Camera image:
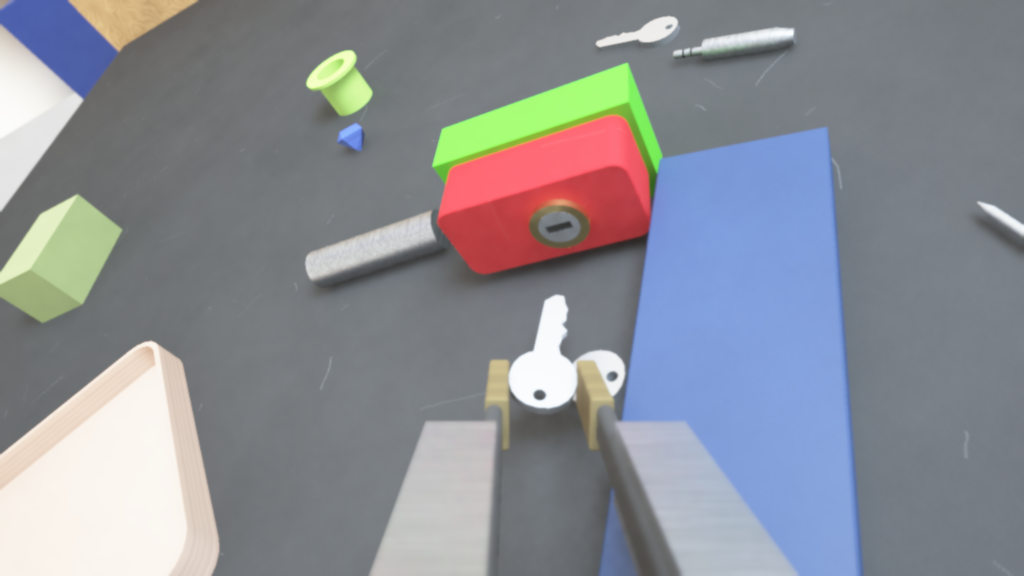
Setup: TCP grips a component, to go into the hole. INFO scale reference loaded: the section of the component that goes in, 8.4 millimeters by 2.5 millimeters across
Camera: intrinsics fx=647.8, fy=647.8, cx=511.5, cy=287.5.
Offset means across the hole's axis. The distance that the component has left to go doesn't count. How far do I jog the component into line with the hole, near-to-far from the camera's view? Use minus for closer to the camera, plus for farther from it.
-3.4 mm
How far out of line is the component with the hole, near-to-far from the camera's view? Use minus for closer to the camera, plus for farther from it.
+3.4 mm
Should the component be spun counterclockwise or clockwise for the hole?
Counterclockwise
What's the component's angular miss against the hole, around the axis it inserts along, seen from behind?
26 degrees clockwise
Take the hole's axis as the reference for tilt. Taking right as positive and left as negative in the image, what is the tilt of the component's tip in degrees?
6°
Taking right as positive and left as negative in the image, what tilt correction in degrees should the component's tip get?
-6°
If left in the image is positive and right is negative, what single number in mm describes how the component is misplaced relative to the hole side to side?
-1.7 mm
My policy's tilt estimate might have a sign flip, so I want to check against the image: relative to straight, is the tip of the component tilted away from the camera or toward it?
The tip is tilted away from the camera.
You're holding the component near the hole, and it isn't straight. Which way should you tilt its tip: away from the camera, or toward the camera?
toward
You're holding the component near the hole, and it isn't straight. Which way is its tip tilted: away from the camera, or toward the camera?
away
